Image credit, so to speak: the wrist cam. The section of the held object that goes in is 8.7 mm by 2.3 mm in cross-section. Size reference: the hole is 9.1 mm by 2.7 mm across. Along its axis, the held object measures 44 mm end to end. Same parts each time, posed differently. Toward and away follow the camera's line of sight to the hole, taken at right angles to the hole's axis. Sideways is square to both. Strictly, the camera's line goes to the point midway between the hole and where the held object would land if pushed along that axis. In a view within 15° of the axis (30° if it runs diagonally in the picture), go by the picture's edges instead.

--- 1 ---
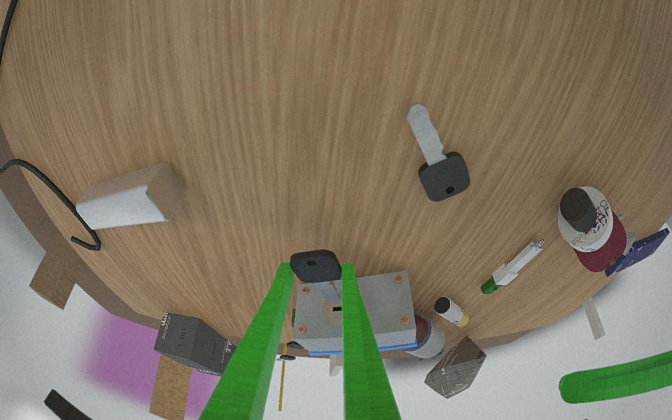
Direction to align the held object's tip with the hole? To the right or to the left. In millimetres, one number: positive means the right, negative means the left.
-0.1
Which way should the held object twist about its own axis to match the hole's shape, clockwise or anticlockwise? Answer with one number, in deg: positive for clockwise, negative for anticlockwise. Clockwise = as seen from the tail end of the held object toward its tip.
0
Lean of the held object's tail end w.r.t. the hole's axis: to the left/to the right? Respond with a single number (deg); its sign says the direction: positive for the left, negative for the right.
0
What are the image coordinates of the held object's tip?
[336, 301]
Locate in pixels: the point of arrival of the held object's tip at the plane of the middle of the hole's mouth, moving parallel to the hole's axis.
[340, 308]
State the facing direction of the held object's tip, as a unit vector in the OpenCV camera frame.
[0.25, 0.68, 0.69]

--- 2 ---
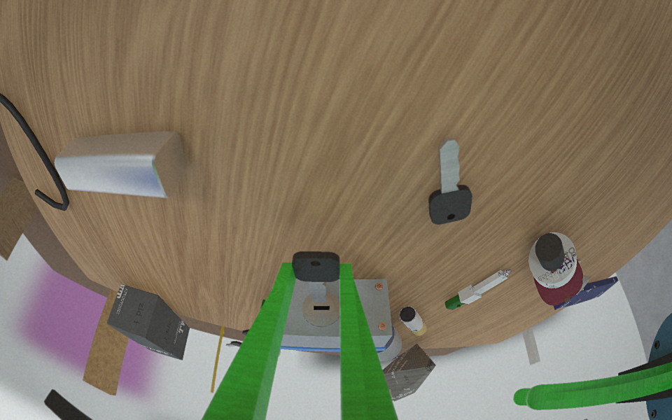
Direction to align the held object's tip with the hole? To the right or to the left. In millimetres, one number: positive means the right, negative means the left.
0.0
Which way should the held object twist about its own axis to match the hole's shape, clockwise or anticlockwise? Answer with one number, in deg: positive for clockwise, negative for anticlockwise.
0
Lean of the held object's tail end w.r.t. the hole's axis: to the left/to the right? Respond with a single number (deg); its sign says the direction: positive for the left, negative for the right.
0
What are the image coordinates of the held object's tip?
[320, 300]
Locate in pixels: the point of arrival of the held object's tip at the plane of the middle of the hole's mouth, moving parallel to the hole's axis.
[321, 308]
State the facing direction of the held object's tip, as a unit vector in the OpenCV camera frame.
[-0.01, 0.67, 0.74]

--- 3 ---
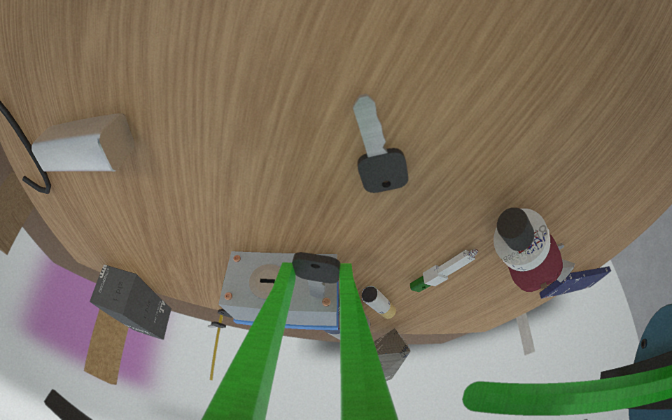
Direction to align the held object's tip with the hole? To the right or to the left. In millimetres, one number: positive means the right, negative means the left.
-24.1
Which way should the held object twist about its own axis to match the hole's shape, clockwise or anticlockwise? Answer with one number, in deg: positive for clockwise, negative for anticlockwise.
-8
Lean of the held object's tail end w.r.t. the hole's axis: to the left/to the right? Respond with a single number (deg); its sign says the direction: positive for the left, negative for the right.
-1
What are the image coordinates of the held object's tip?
[319, 296]
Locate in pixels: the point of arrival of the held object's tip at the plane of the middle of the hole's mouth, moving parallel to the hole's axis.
[319, 296]
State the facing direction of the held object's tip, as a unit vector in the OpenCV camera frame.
[-0.03, 0.61, 0.79]
